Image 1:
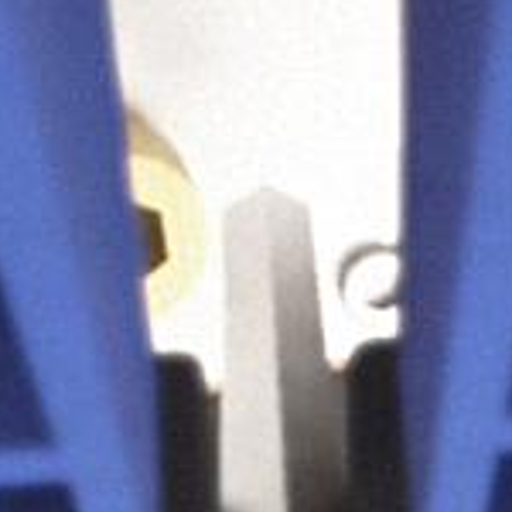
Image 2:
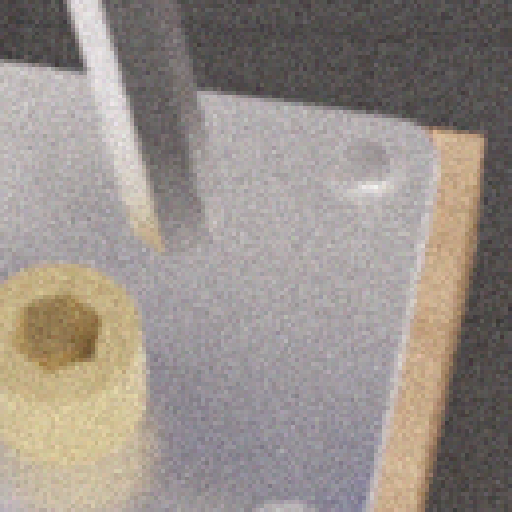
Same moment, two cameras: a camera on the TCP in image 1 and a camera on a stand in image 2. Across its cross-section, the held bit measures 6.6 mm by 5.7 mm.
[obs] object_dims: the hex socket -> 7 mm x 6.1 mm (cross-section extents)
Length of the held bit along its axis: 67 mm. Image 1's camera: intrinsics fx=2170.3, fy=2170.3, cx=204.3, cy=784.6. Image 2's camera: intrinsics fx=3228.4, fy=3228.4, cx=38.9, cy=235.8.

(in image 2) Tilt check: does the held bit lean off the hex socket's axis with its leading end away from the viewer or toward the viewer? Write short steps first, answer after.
Leading end at [179, 222]
20 mm back along its center line: [132, 37]
If it were straight, that would be at [170, 48]
The difference has a component of 15.5 px away from the viewer
At about 12.45 px/mm, that's 15.5 / 12.45 = 1.2 mm
Its tail end leans asin(1.2 / 20) = 3° that way, so its leading end points toward the viewer
=> Toward

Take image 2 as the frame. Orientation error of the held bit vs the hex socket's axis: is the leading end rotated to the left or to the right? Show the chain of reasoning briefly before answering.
Leading end at [179, 222]
20 mm back along its center line: [132, 37]
If it were straight, that would be at [170, 48]
The difference has a component of 36.6 px to the left
At about 15.61 px/mm, that's 36.6 / 15.61 = 2.3 mm
Its tail end leans asin(2.3 / 20) = 7° that way, so its leading end points to the right
=> Right

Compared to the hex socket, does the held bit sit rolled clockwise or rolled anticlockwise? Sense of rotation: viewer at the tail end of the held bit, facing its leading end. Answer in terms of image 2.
Clockwise

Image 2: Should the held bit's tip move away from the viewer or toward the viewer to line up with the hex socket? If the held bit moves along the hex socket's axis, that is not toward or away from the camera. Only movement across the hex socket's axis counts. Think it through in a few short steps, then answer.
Image 2: leading end at [179, 222], hex socket at [57, 332]
Image 1: leading end at [267, 230], hex socket at [123, 243]
Let g be the gap along the axis, d the offset away from image 2's camera, and s the offset to the right in image 2
s ≈ 9.2 mm
In image 2 it looks 6.6 mm out along the axis: 0.53 g + 0.85 d - 0.03 s = 6.6
In image 1 it looks 1.7 mm out along the axis: 0.34 g - 0.93 d - 0.16 s = 1.7
Solving: g = 11.6 mm, d = 0.8 mm
=> Toward
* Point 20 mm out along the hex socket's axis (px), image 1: [155, 355]
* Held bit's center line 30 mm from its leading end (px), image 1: [279, 421]
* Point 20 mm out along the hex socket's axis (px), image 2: [39, 174]
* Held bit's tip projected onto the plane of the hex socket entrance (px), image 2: [184, 313]
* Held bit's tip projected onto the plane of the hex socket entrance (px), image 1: [241, 173]
